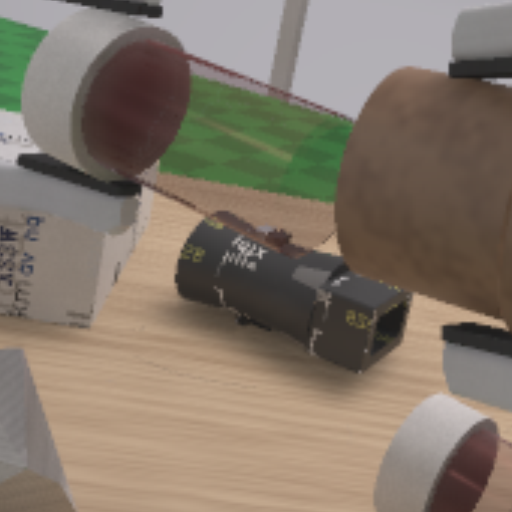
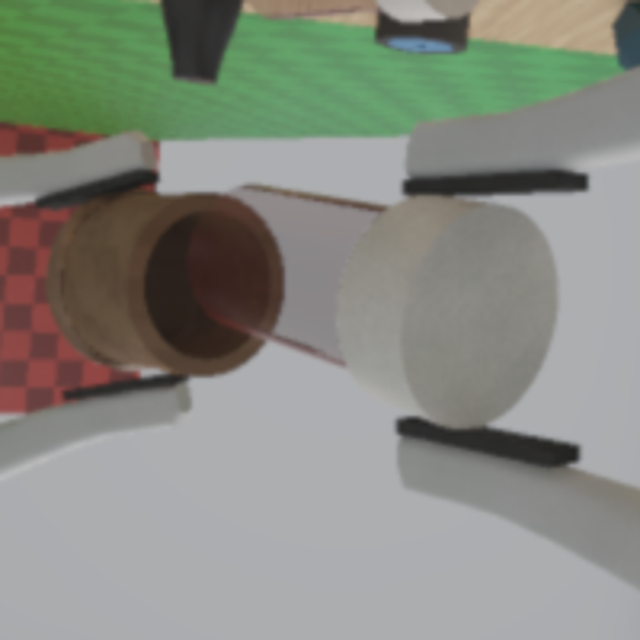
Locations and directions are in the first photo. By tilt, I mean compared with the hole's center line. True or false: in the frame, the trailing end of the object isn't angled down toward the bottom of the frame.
True
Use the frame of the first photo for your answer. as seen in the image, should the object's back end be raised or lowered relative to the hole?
it should be lowered.
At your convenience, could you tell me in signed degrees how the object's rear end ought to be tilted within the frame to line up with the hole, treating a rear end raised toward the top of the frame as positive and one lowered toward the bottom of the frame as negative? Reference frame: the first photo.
-7°
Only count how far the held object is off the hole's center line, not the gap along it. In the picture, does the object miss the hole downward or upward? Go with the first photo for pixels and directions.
It misses downward in the picture.
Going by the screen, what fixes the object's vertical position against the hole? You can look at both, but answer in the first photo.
Bring it higher
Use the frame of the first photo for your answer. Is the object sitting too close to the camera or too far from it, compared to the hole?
Too far
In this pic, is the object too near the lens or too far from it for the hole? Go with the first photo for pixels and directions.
Too far
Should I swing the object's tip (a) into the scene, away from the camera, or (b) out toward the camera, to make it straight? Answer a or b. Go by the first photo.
b
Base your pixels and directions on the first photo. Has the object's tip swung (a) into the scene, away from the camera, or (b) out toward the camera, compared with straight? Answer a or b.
a
